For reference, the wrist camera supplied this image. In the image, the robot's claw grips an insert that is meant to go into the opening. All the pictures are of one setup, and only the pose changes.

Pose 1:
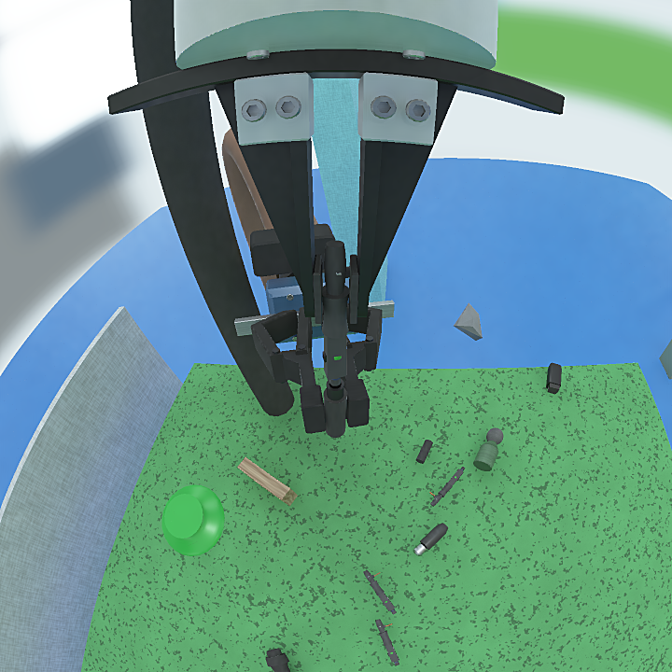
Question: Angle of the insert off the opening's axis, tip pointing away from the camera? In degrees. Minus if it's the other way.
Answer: 0

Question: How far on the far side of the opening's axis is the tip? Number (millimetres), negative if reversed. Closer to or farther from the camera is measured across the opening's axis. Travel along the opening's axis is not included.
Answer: 0.1
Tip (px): (335, 382)
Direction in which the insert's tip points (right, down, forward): [0.00, 0.74, 0.67]

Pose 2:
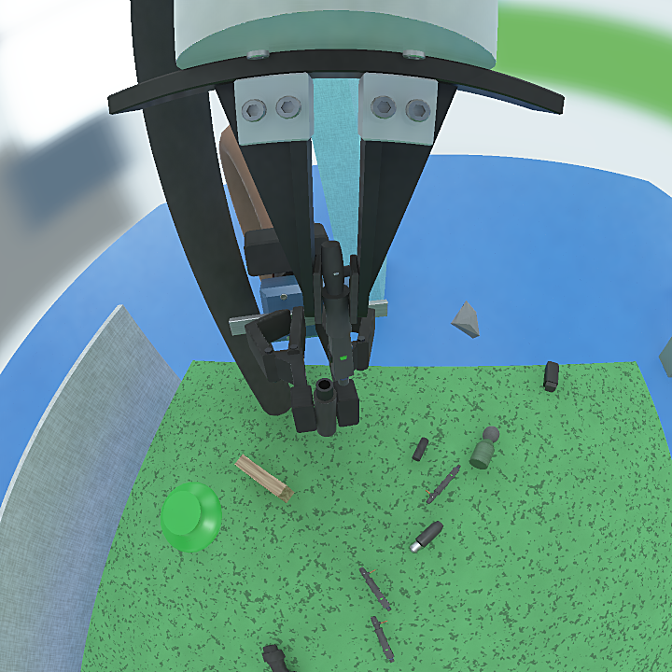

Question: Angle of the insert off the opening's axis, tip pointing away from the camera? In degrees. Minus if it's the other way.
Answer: -1

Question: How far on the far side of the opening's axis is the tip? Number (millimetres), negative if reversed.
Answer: -0.8
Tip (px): (343, 381)
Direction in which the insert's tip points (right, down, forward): [0.08, 0.74, 0.67]

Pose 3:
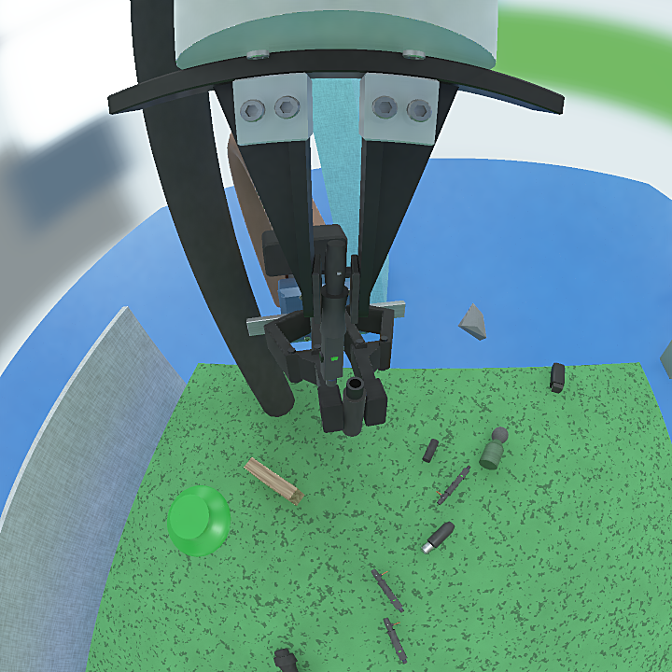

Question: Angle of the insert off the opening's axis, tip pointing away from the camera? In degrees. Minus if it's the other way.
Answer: -1

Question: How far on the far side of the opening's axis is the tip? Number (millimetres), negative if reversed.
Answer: -1.9
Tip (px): (331, 382)
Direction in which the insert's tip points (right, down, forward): [-0.03, 0.75, 0.66]

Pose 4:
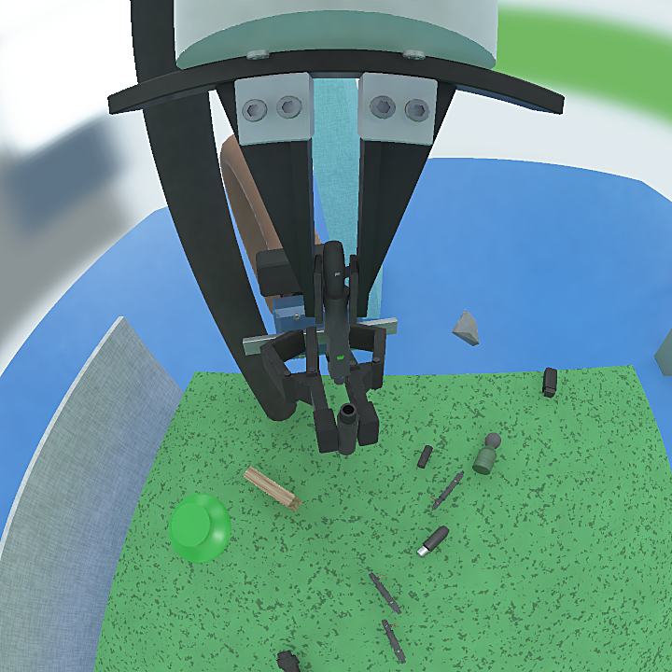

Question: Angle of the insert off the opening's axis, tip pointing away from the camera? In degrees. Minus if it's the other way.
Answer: 1

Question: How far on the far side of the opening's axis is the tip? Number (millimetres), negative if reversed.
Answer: 3.7
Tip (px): (339, 381)
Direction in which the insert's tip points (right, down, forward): [0.04, 0.73, 0.68]

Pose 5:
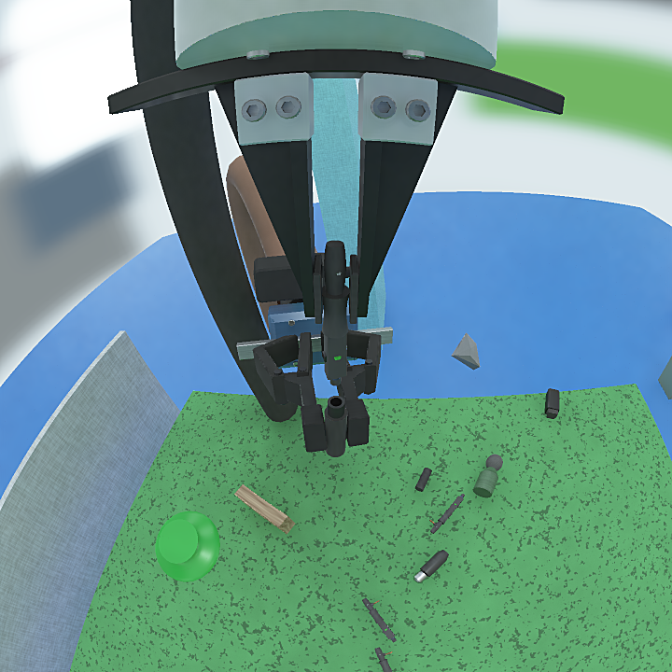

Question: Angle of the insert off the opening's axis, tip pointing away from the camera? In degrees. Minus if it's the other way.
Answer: 7

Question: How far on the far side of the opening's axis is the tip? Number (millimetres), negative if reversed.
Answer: 3.0
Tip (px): (335, 382)
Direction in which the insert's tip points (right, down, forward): [0.00, 0.74, 0.67]

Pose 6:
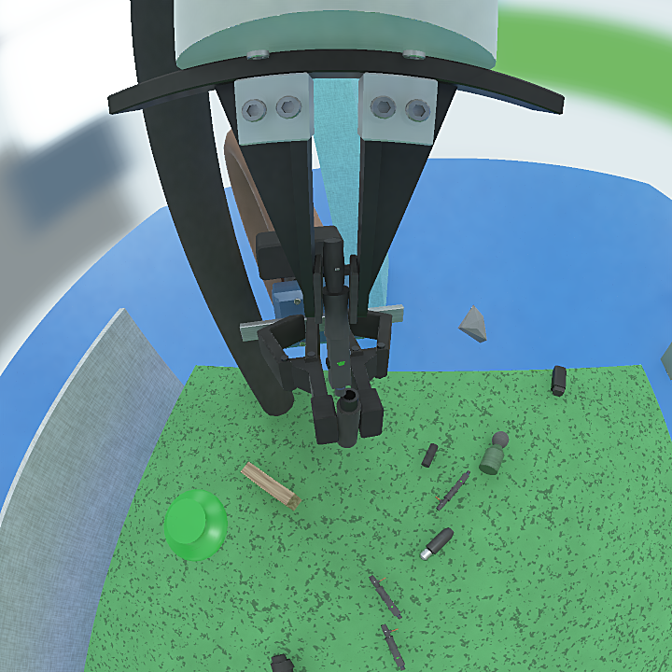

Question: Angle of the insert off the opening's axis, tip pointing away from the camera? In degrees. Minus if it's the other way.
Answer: -9

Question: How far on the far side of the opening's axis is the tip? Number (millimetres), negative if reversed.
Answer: 0.5
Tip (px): (340, 393)
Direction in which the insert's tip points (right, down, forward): [0.05, 0.84, 0.54]

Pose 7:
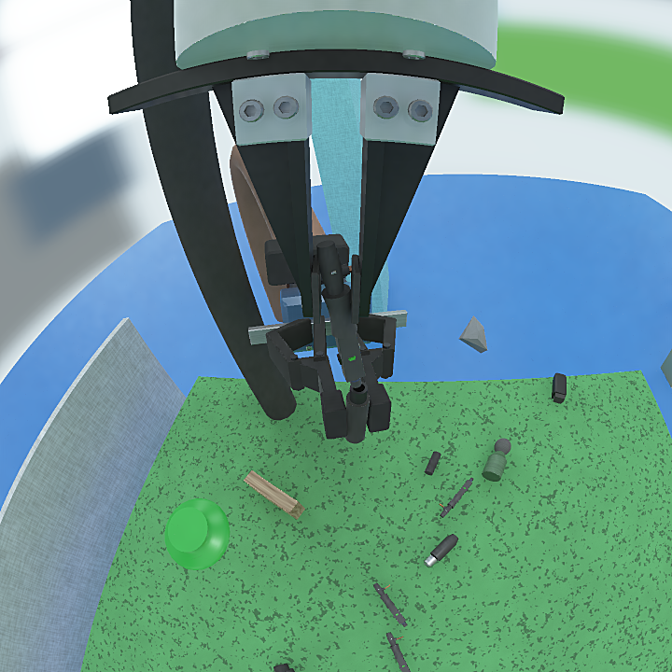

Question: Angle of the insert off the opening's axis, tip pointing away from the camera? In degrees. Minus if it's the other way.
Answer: 2

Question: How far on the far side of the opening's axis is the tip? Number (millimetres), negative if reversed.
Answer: -0.6
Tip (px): (356, 384)
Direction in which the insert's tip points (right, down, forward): [0.19, 0.76, 0.63]

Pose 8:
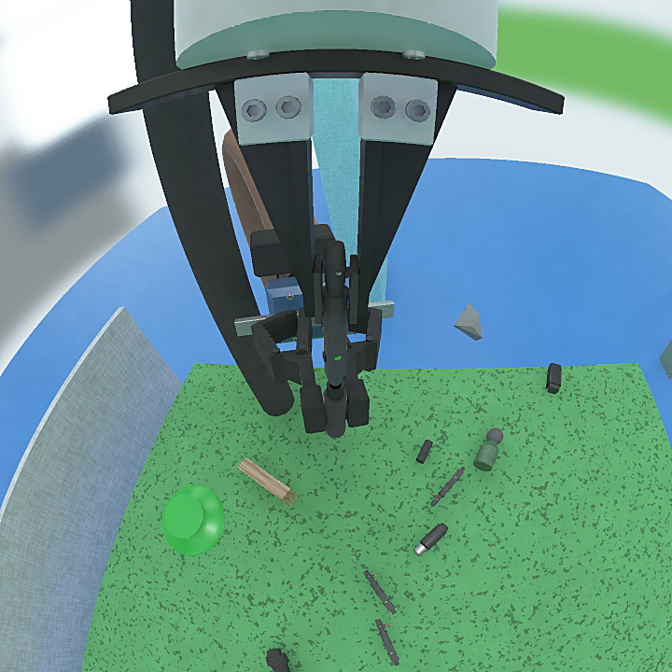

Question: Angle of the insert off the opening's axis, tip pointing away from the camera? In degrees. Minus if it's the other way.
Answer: 0

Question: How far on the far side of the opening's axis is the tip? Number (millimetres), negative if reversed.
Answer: 0.0
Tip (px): (335, 382)
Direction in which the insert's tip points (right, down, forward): [0.00, 0.74, 0.67]
